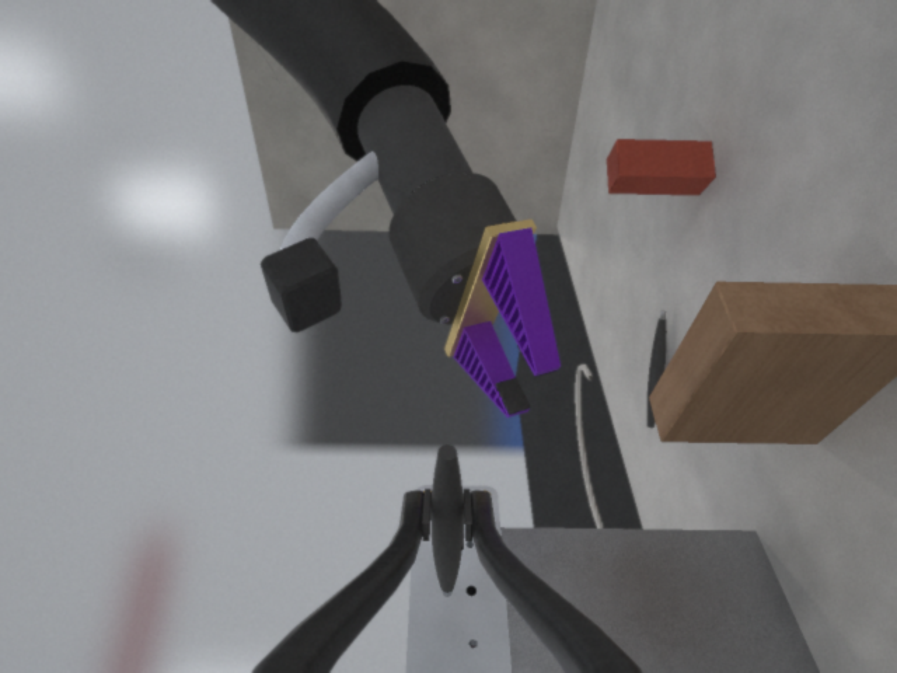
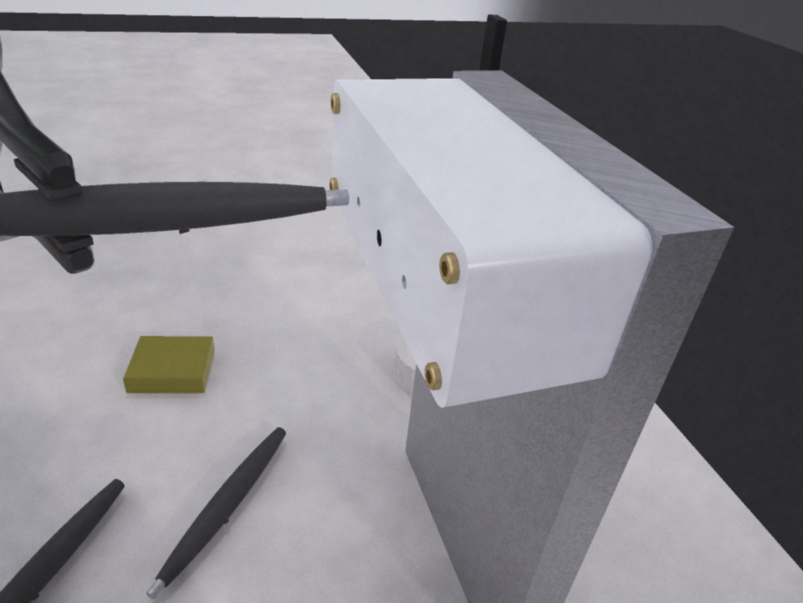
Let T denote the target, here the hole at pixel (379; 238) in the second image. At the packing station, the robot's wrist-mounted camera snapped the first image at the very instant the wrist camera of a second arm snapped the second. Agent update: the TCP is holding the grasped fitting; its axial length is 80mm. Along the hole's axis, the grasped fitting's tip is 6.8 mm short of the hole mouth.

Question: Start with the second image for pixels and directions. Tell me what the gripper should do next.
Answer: Move the grasped fitting 9.6 mm down in the image and 1.2 mm away from the camera. Then slide it straight in.
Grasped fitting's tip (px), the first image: (447, 592)
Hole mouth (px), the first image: (471, 590)
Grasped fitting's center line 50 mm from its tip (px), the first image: (447, 515)
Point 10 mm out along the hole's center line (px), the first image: (472, 578)
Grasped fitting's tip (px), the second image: (347, 197)
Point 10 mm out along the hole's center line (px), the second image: (336, 242)
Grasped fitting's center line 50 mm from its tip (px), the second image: (98, 209)
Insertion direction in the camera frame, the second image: [0.95, -0.12, 0.30]
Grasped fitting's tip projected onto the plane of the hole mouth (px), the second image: (376, 195)
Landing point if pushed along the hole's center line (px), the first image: (446, 600)
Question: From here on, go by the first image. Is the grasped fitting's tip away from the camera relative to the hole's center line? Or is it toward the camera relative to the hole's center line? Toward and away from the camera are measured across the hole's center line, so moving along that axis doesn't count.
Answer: Toward
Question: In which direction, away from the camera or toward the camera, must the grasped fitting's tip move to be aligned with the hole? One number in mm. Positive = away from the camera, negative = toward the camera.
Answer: 4.5
